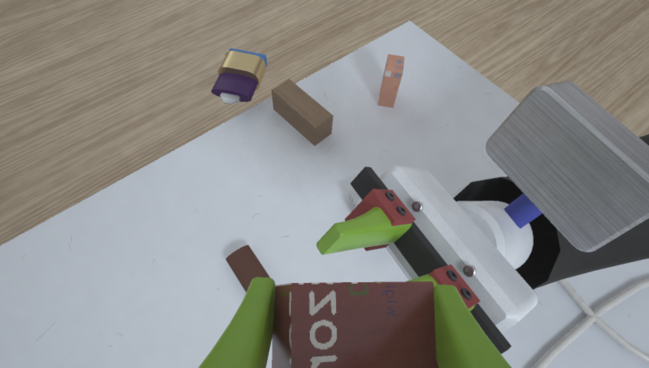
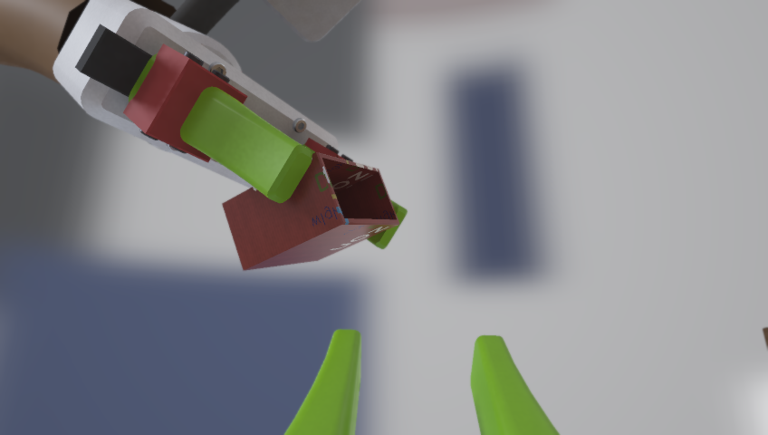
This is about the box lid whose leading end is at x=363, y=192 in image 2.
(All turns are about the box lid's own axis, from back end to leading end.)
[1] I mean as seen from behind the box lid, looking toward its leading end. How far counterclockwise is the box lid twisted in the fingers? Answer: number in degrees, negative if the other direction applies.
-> -19
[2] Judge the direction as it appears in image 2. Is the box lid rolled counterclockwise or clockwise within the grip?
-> counterclockwise
